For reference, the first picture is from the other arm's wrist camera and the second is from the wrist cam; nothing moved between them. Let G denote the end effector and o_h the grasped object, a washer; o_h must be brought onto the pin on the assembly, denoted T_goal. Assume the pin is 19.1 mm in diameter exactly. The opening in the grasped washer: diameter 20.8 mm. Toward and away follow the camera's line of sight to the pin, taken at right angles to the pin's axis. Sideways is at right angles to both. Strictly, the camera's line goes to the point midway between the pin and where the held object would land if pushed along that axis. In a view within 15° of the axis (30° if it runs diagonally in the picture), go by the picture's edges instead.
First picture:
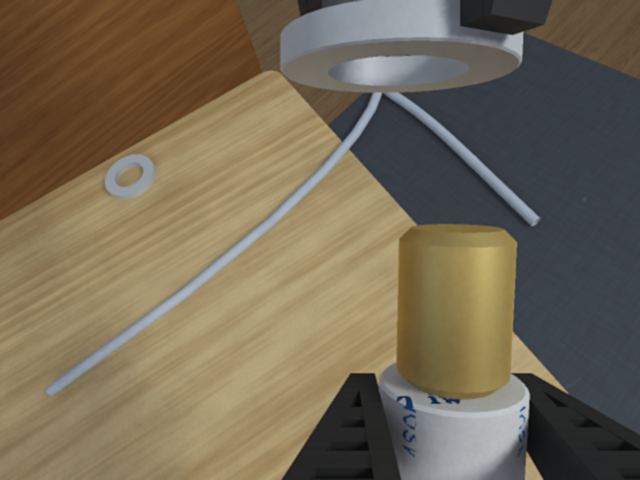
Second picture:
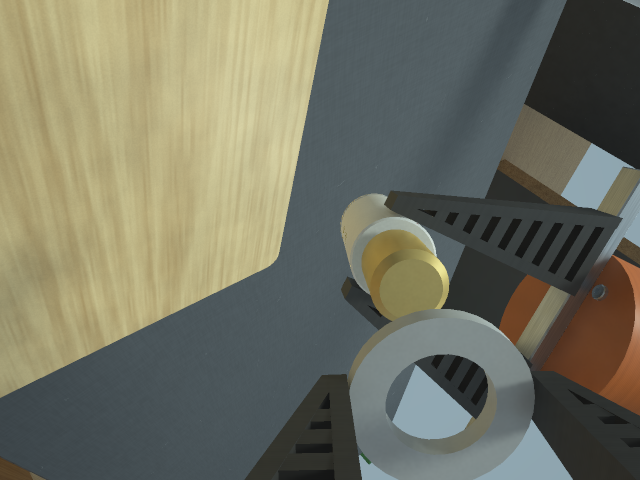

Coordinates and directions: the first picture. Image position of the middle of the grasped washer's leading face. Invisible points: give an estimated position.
(396, 72)

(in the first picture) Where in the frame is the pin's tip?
(456, 228)

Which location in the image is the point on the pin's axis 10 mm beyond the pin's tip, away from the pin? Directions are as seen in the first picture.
(458, 167)

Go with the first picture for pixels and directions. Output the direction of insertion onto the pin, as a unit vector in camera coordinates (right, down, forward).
[0.00, 0.99, 0.12]

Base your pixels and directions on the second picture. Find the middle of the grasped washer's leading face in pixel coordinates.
(434, 392)

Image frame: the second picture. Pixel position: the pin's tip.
(411, 289)

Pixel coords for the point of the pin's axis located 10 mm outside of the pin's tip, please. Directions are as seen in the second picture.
(420, 304)

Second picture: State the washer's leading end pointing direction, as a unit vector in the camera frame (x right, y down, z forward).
[-0.01, -0.22, 0.97]

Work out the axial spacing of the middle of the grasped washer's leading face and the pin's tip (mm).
24.0 mm

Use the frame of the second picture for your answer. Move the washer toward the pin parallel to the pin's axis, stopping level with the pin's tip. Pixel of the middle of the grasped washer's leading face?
(411, 340)

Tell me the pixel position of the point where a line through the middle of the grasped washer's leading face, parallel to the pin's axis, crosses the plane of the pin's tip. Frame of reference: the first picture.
(393, 231)

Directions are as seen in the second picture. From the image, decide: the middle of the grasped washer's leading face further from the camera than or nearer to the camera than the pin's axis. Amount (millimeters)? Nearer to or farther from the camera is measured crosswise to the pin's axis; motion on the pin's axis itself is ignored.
Further, 11.6 mm

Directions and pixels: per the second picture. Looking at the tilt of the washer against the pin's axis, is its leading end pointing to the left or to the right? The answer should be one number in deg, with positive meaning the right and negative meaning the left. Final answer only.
0

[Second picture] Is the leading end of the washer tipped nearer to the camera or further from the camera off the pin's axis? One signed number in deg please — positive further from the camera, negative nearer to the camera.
0
